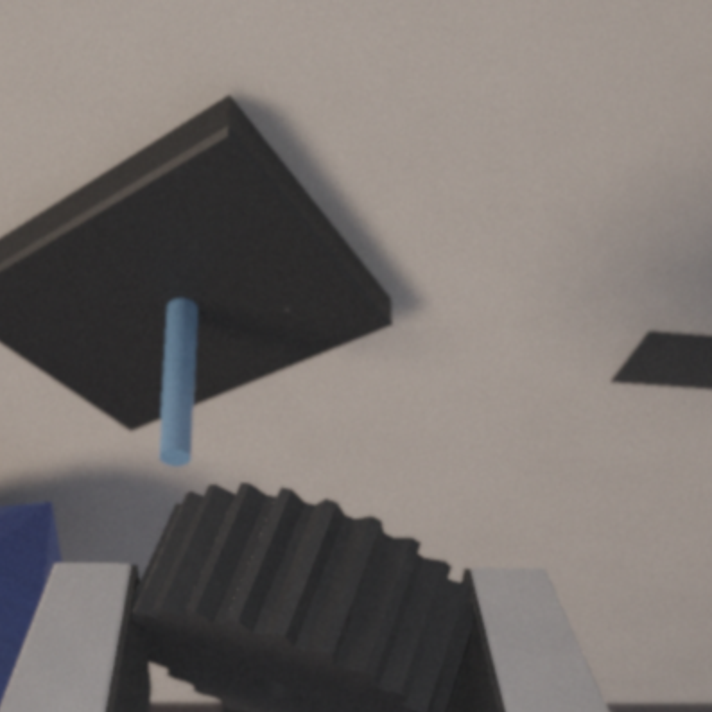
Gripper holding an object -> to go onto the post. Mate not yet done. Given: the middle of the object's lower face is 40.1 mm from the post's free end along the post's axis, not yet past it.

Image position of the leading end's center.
(321, 575)
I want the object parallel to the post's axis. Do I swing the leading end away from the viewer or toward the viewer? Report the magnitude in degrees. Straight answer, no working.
Away, 2°
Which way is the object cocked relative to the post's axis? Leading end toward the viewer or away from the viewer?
Toward
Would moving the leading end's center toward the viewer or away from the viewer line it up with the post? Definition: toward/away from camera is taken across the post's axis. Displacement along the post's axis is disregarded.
Away
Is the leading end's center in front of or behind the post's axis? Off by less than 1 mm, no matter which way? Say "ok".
In front
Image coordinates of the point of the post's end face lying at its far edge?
(175, 466)
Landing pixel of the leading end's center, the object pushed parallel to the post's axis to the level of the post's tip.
(318, 315)
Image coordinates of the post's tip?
(175, 458)
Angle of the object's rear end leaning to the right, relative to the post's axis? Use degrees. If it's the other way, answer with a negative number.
-20
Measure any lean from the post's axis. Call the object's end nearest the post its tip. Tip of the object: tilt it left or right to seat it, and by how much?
Left by 20°
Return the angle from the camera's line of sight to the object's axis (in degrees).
67°
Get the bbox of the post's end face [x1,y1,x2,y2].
[159, 449, 191, 466]
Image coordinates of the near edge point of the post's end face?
(174, 449)
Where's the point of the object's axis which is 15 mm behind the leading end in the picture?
(280, 682)
